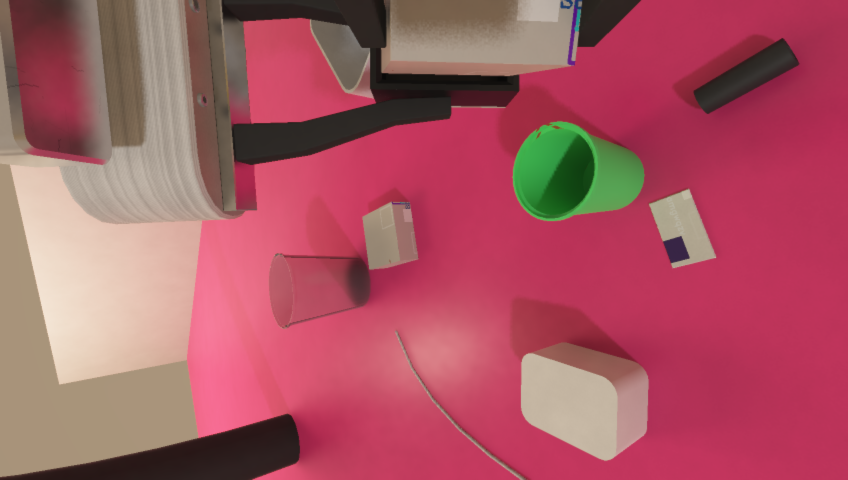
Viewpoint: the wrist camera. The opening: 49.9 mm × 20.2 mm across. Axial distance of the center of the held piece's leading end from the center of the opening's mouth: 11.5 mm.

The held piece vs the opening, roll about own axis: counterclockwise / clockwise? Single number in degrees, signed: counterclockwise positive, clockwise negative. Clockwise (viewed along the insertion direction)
1

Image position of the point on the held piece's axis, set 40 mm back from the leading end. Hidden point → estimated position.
[477, 29]

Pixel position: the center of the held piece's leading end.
[447, 47]

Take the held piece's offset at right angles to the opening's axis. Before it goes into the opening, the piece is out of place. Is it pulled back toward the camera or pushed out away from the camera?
Pulled back

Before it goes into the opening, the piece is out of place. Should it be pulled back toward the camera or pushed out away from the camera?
Pushed out

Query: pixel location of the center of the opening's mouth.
[445, 52]

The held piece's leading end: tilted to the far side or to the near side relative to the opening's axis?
far side

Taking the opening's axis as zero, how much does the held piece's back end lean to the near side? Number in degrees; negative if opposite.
14

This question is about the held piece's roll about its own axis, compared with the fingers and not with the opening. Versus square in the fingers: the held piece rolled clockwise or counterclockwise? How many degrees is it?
clockwise, 1 degree

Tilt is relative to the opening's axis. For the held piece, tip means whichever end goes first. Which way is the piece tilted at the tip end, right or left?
Left

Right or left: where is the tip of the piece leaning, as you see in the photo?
left

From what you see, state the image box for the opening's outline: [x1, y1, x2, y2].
[381, 24, 510, 79]

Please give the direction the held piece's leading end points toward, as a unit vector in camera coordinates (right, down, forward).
[-0.14, -0.33, 0.93]
